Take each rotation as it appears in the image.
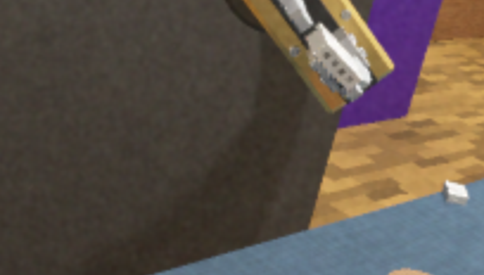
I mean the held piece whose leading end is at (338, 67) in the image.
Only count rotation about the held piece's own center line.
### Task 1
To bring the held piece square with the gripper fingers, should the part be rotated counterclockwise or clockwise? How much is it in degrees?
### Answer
clockwise, 6 deg

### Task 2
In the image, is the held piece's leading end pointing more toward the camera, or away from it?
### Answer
toward
